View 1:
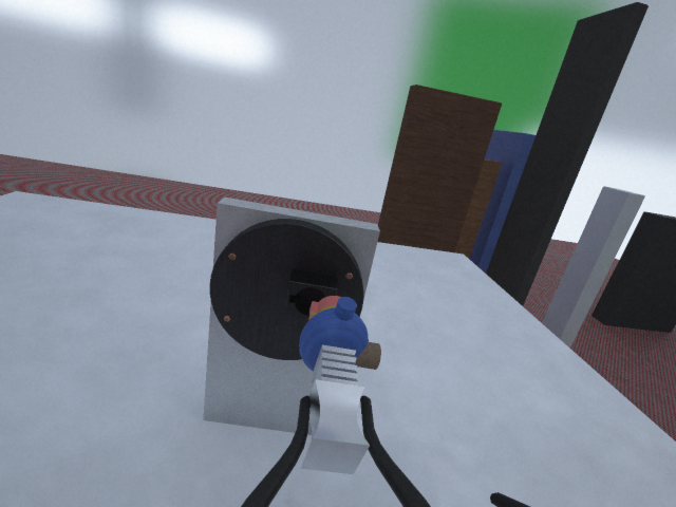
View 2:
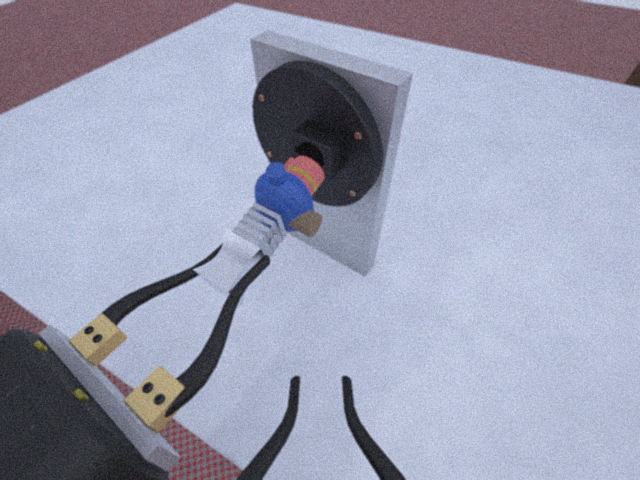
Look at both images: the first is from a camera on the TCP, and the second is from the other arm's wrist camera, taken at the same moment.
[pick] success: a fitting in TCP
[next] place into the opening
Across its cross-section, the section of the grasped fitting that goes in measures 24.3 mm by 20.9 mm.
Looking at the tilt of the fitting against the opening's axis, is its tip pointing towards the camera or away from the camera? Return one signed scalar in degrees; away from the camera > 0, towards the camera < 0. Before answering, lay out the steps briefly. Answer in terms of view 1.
If it were straight, the fitting would be seen about 30° from end-on
It's seen about 43° from end-on
Its rear end leans 43 - 30 = 13° away from the camera, so its tip points towards the camera
Final answer: -13

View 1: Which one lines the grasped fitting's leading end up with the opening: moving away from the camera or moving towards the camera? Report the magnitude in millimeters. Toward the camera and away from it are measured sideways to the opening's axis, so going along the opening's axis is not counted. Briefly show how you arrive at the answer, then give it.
View 1: tip at [333, 308], opening at [310, 301]
View 2: tip at [310, 168], opening at [311, 156]
Let g be the gap along the axis, d the offset away from view 1's camera, and s the offset to the right in view 1
s ≈ 14.5 mm
In view 1 it looks 2.1 mm out along the axis: 0.48 g + 0.87 d - 0.05 s = 2.1
In view 2 it looks 5.1 mm out along the axis: 0.77 g + 0.45 d - 0.45 s = 5.1
Solving: g = 19.5 mm, d = -7.5 mm
Final answer: Away, 7.5 mm

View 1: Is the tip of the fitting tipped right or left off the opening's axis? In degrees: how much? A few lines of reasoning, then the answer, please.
Tip at [333, 308]
50 mm back along its center line: [333, 378]
If it were straight, that would be at [332, 361]
The difference has a component of 2.5 px right
At about 2.08 px/mm, that's 2.5 / 2.08 = 1.2 mm
Its rear end leans asin(1.2 / 50) = 1° that way, so its tip points left
Final answer: Left, 1 deg

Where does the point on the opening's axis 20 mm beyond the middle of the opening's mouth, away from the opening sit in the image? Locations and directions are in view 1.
[308, 317]

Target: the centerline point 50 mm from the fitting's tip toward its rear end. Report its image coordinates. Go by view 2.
[261, 232]

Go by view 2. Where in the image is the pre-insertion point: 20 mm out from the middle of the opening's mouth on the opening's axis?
[292, 172]

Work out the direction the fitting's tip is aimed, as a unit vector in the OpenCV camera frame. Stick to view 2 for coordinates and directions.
[0.53, -0.78, 0.35]

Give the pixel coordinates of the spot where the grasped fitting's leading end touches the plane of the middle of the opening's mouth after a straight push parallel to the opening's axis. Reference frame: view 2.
[328, 152]

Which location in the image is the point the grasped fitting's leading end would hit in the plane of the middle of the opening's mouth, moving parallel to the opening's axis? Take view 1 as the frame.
[333, 293]
